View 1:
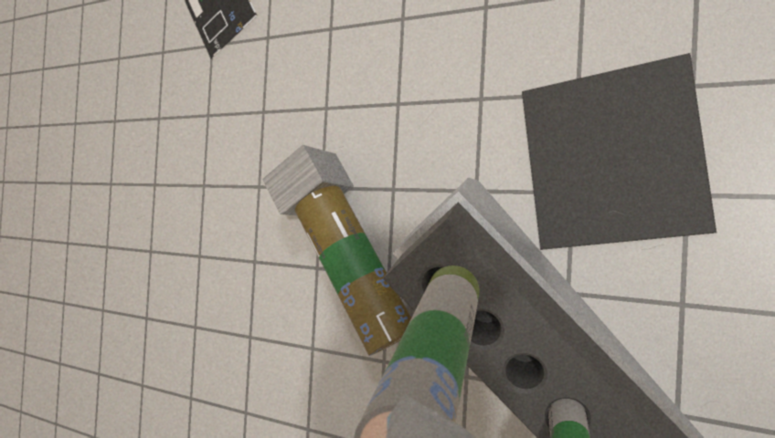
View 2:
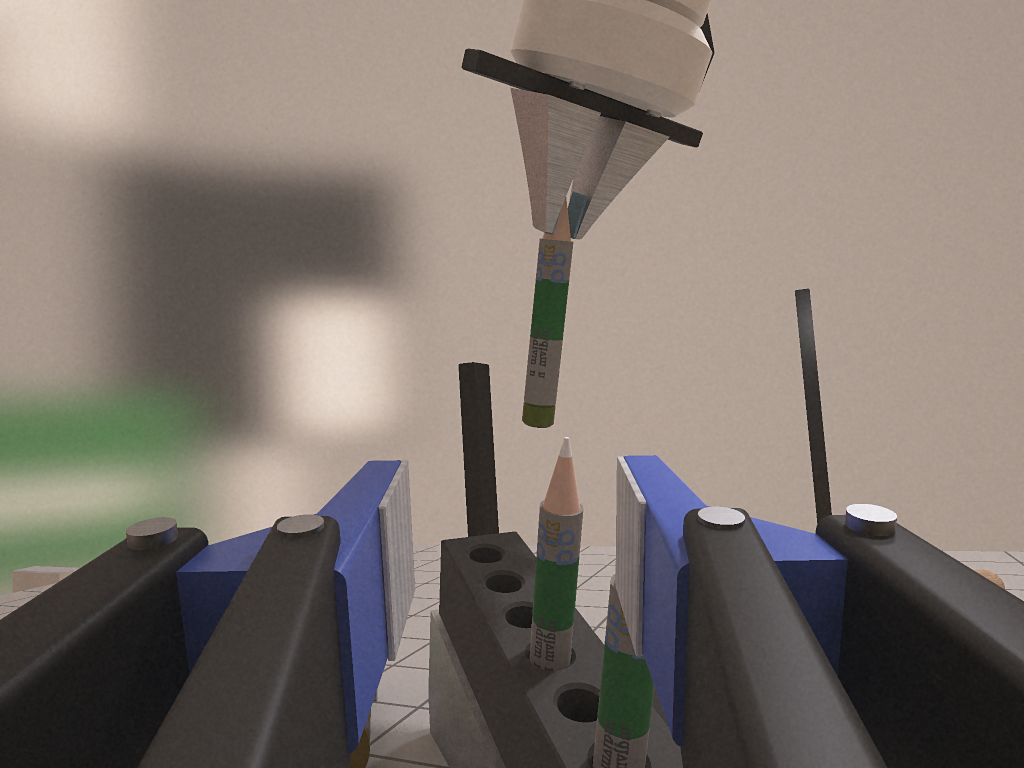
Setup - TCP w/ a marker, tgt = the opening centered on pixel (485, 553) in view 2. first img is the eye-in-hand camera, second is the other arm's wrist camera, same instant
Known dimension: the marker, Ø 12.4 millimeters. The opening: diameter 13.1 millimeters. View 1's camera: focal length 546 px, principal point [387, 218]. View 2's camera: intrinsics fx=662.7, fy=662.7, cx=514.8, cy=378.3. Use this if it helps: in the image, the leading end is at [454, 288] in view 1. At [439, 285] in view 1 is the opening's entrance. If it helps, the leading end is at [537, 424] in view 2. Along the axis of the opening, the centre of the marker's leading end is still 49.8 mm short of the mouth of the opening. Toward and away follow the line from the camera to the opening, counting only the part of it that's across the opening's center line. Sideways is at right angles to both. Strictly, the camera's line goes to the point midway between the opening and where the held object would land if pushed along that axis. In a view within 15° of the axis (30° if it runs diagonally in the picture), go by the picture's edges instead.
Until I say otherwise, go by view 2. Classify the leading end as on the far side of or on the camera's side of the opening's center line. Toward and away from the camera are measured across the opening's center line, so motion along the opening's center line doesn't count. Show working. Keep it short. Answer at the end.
View 2: leading end at [537, 424], opening at [485, 553]
View 1: leading end at [454, 288], opening at [439, 285]
Let g be the gap along the axis, d the offset away from view 2's camera, and s the offset to the right in view 2
s ≈ 17.1 mm
In view 2 it looks 48.8 mm out along the axis: 0.88 g + 0.47 d - 0.02 s = 48.8
In view 1 it looks -0.9 mm out along the axis: 0.36 g - 0.64 d - 0.68 s = -0.9
Solving: g = 49.8 mm, d = 11.3 mm
Final answer: Far side
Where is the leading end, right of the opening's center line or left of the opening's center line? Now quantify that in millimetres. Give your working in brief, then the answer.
Leading end at [537, 424], opening at [485, 553]
Gap along the axis ≈ 49.8 mm
Pushed straight in, it lands at [529, 542]
Its miss has a component of 43.3 px right
Scale that way ≈ 2.53 px/mm
Offset = 43.3 / 2.53 = 17.1 mm
Final answer: Right, 17.1 mm
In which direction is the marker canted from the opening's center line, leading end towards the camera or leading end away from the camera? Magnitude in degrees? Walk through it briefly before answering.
If it were straight, the marker would be seen about 73° from end-on
It's seen about 74° from end-on
Its rear end leans 74 - 73 = 1° away from the camera, so its leading end points towards the camera
Final answer: Towards, 1 degree
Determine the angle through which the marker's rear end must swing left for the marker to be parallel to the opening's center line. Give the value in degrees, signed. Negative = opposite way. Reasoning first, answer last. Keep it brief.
Leading end at [537, 424]
50 mm back along its center line: [550, 294]
If it were straight, that would be at [546, 294]
The difference has a component of 5.1 px right
At about 2.71 px/mm, that's 5.1 / 2.71 = 1.9 mm
Its rear end leans asin(1.9 / 50) = 2° that way, so its leading end points left
Final answer: 2
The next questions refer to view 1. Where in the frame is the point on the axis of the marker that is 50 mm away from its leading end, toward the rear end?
[423, 379]
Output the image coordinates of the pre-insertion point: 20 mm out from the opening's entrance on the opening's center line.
[429, 306]
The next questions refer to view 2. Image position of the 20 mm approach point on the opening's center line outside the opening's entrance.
[488, 505]
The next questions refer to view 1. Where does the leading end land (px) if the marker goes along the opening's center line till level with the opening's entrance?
[472, 239]
